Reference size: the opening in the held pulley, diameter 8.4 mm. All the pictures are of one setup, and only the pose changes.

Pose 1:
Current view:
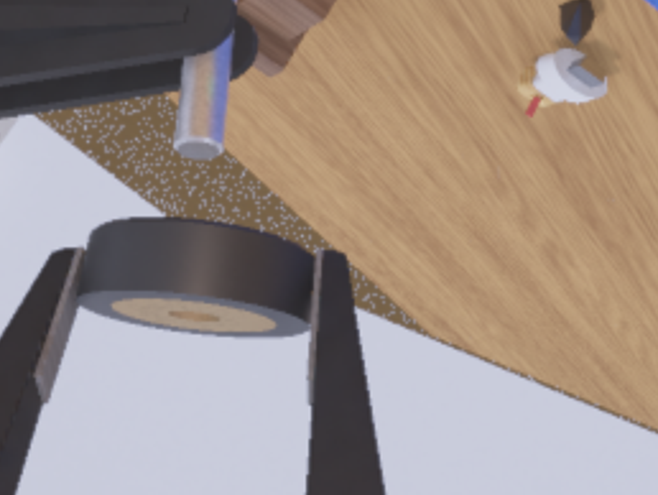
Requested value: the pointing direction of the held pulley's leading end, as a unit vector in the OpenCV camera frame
[0.08, -0.92, 0.38]

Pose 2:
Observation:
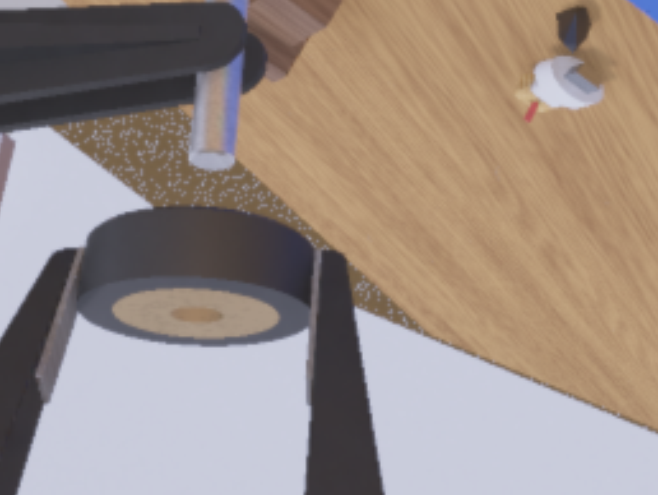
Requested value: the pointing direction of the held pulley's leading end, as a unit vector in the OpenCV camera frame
[0.00, -0.87, 0.49]

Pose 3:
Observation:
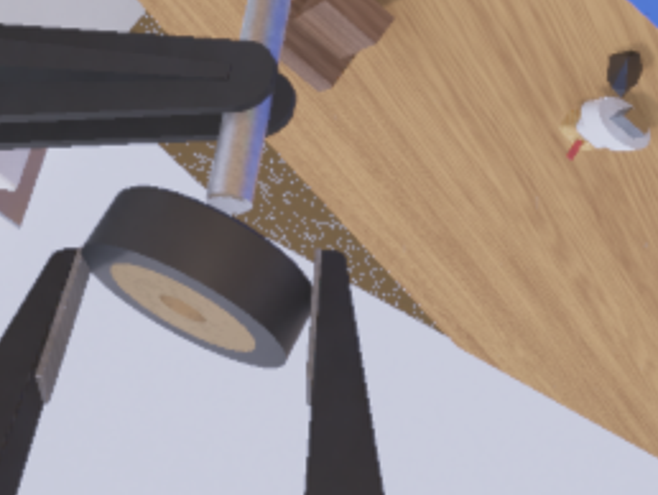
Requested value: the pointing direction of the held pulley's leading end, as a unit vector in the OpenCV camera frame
[0.41, -0.77, 0.49]

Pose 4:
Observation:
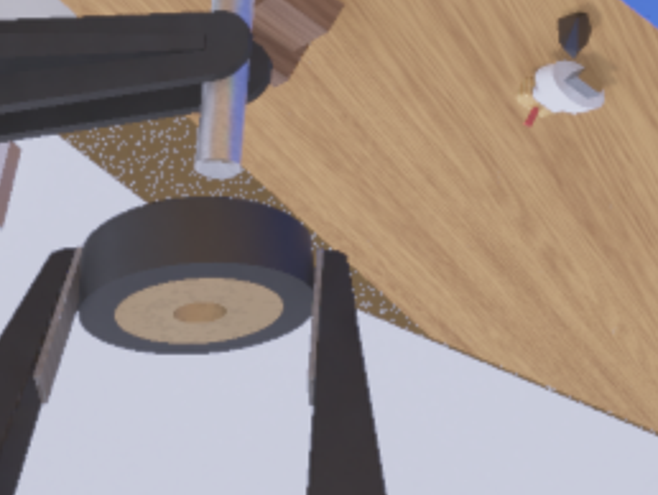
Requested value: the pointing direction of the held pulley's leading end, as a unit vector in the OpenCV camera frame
[-0.12, -0.83, 0.55]
